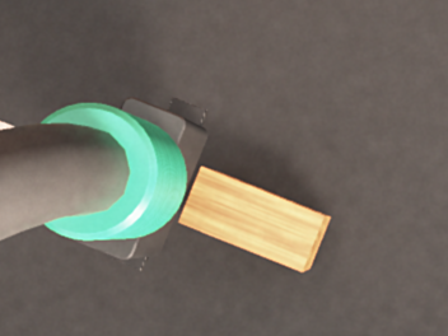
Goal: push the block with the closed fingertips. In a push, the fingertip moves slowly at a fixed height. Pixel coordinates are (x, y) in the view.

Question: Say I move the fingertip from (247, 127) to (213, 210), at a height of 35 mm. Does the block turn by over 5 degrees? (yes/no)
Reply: yes
